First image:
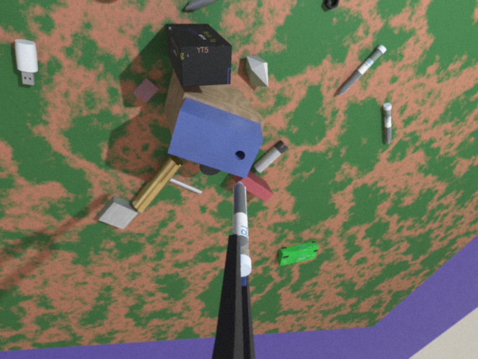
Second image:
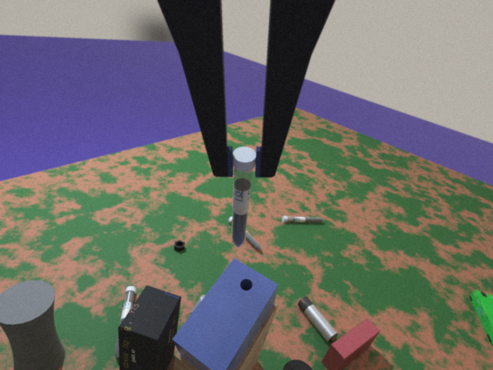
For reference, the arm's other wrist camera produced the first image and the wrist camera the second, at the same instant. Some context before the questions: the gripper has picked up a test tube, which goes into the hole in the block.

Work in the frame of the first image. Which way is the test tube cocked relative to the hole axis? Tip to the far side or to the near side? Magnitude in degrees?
3° to the near side
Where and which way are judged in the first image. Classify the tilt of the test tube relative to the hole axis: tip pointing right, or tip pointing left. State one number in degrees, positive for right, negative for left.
0
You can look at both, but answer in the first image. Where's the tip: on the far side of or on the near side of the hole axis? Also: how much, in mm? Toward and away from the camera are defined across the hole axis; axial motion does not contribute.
5.6 mm to the near side
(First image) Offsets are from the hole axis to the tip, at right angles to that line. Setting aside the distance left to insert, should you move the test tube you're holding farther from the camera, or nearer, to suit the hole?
Farther
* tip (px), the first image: (239, 182)
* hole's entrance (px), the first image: (239, 155)
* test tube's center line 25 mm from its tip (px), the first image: (239, 205)
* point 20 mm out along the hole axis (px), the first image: (239, 167)
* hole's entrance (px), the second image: (246, 284)
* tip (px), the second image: (237, 245)
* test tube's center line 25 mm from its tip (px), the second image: (239, 220)
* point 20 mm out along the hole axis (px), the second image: (246, 271)
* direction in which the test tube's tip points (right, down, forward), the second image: [-0.06, 0.68, 0.73]
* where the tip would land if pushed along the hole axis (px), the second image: (238, 283)
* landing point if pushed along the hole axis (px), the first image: (239, 149)
